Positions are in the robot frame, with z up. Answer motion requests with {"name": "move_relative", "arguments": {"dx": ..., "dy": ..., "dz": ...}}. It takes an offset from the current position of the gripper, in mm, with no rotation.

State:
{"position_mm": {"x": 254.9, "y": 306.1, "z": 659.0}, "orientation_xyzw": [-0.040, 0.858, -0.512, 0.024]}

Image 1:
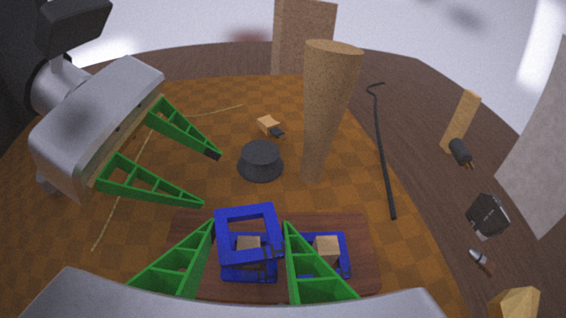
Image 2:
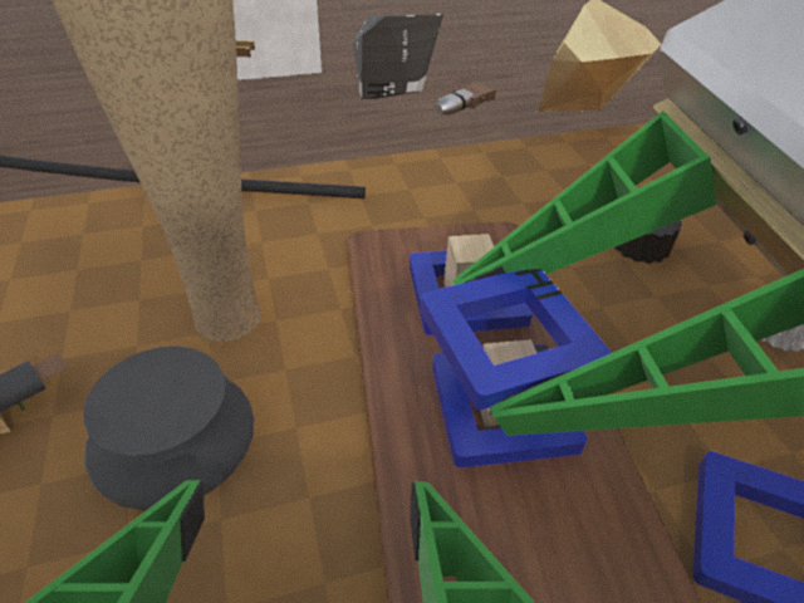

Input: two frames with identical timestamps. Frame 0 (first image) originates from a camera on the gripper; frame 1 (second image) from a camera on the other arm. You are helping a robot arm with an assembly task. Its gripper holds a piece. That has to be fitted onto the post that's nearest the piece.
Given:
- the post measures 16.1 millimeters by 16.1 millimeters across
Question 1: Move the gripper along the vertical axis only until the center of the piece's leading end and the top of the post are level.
{"name": "move_relative", "arguments": {"dx": 0.0, "dy": 0.0, "dz": -9.7}}

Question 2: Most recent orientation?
[-0.040, 0.858, -0.512, 0.024]
